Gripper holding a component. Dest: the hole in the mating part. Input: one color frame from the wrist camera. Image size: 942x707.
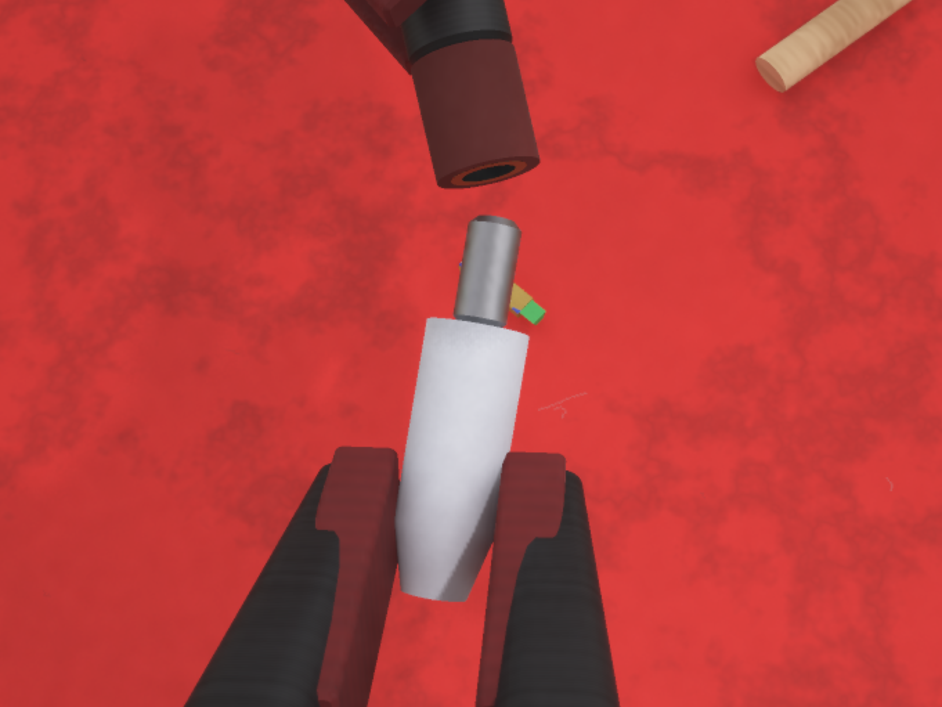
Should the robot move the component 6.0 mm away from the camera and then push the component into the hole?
No. Swing the component's tail end 23 degrees right, pivoting on its leading end. Then make that move, and slide it straight in.
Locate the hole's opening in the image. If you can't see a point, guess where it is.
(488, 173)
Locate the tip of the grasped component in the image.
(496, 219)
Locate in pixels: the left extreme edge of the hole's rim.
(461, 179)
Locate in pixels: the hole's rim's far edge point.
(490, 178)
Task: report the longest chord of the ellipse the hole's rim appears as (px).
55 px
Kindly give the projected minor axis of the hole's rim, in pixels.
12 px
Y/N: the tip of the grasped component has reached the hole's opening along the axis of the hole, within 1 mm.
no
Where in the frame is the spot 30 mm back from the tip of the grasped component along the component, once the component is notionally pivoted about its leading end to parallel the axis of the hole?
(562, 509)
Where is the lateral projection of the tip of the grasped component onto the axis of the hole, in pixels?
(501, 228)
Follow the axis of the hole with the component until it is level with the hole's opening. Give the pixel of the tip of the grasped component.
(483, 161)
